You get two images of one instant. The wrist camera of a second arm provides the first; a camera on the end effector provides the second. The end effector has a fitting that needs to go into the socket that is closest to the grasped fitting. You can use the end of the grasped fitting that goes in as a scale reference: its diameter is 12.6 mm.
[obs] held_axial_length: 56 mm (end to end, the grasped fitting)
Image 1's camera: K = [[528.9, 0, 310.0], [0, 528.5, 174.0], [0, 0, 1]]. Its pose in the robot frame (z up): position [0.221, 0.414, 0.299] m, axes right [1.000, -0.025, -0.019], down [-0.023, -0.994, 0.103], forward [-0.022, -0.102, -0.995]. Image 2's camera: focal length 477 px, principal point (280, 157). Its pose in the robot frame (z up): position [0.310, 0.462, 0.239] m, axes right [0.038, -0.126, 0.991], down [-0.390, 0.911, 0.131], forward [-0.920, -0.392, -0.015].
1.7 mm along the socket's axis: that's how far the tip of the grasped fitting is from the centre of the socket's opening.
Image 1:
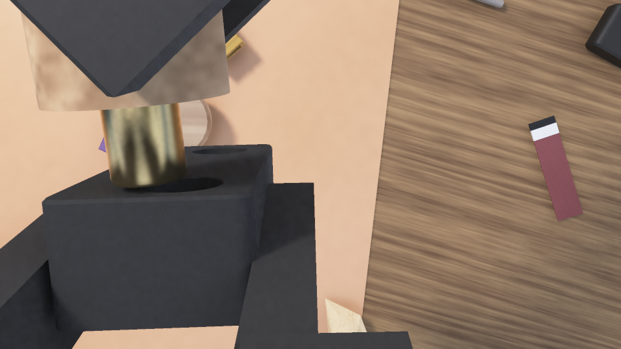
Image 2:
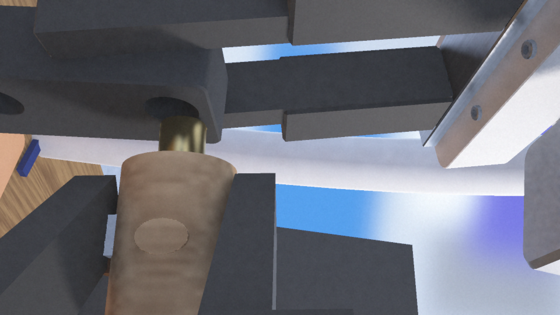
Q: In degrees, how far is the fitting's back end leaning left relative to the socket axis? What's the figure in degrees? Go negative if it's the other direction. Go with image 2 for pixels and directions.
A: -4
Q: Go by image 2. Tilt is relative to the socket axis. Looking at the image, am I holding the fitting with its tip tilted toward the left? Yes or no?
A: Yes
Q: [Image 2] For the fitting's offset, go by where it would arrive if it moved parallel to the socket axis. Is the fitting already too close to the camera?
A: No
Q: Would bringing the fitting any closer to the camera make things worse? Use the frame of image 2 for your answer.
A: No
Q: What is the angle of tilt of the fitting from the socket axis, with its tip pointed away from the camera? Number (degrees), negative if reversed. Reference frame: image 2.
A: -1
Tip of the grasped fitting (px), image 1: (150, 178)
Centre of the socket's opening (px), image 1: (182, 184)
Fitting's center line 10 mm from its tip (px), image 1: (142, 120)
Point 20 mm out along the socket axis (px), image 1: (174, 69)
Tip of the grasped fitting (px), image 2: (183, 125)
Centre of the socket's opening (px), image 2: (171, 110)
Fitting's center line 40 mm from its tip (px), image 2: (173, 272)
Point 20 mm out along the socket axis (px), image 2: (159, 180)
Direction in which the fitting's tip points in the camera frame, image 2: [-0.01, -0.93, 0.36]
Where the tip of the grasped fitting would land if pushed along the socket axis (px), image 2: (184, 119)
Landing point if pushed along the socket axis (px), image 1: (150, 187)
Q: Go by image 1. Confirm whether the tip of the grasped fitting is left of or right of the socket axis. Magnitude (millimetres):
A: Left, 5 mm
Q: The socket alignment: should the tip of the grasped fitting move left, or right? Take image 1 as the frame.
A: Right
